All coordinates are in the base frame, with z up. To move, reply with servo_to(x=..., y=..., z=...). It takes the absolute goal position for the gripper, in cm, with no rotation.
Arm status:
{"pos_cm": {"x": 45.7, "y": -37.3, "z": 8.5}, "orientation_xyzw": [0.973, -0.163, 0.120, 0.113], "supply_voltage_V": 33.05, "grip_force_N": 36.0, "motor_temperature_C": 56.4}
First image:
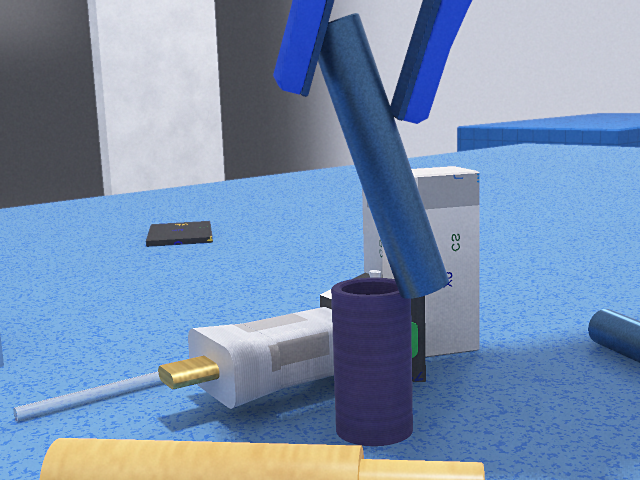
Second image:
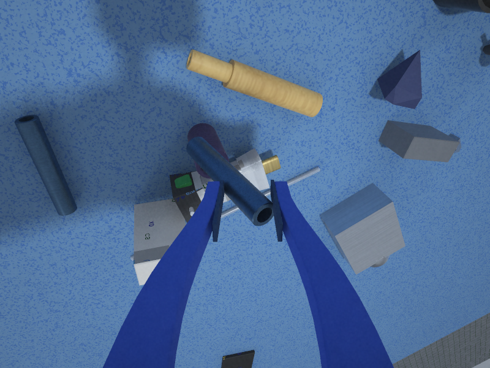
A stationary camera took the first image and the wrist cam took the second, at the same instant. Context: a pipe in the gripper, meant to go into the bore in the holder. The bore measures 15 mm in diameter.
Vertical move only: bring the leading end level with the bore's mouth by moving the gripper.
servo_to(x=45.7, y=-37.3, z=8.3)
